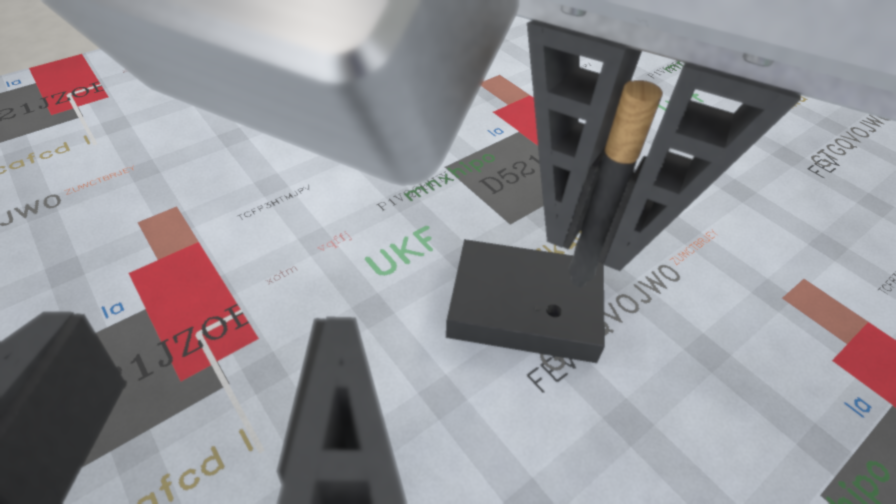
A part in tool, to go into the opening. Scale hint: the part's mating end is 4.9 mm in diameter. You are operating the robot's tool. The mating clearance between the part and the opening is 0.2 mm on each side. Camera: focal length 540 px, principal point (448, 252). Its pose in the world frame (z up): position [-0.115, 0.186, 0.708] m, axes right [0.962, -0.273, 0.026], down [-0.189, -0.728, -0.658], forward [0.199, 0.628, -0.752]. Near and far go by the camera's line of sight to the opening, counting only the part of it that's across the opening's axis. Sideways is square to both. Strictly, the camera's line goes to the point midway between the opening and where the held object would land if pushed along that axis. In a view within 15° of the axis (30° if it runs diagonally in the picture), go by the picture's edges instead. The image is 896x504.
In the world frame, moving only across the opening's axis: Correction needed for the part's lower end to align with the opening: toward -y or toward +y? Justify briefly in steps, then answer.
Move to the right ≈ -4.3 mm, along [0.79, -0.61, 0.00]
Move away from the viewer ≈ 1.0 mm, along [0.61, 0.79, 0.00]
y: -4.3 × -0.61 + 1.0 × 0.79 = 3.4 mm
So: +y
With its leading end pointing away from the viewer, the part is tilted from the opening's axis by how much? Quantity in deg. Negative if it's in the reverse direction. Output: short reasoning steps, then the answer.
If it were straight, the part would be seen about 41° from end-on
It's seen about 40° from end-on
Its tail end leans 41 - 40 = 1° toward the viewer, so its leading end points away from the viewer
So: 1
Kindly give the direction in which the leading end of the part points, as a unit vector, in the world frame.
[0.01, 0.02, -1.00]
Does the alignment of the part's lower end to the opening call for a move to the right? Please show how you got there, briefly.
Leading end at (578, 281), opening at (554, 310)
Gap along the axis ≈ 19.3 mm
Pushed straight in, it lands at (566, 317)
Its miss has a component of 13.6 px to the right
Scale that way ≈ 3.13 px/mm
Offset = 13.6 / 3.13 = 4.3 mm
So: No
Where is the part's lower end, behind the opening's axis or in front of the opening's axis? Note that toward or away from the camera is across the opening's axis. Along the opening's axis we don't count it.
In front
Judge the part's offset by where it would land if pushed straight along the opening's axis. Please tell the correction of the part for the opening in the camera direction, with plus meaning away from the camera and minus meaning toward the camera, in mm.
+1.0 mm
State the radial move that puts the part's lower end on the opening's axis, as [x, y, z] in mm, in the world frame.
[-2.8, 3.5, 0.0]
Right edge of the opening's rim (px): (561, 313)
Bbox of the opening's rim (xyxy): [546, 304, 562, 317]
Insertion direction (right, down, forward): [-0.03, 0.66, 0.75]
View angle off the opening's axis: 37 deg
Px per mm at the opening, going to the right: 3.1
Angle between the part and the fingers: 15 deg
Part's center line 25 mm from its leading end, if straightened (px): (598, 222)
